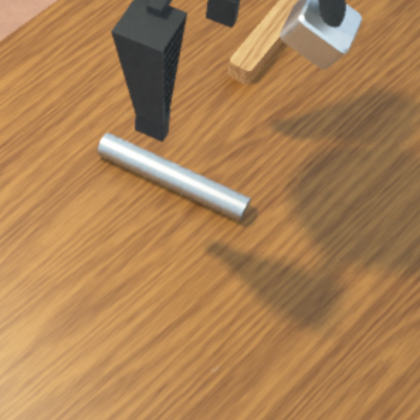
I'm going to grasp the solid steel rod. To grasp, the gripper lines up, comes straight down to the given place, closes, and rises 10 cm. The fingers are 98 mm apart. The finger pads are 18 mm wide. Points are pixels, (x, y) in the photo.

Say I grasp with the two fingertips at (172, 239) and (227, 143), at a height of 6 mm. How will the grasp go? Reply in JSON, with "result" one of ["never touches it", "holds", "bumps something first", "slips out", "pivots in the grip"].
{"result": "holds"}
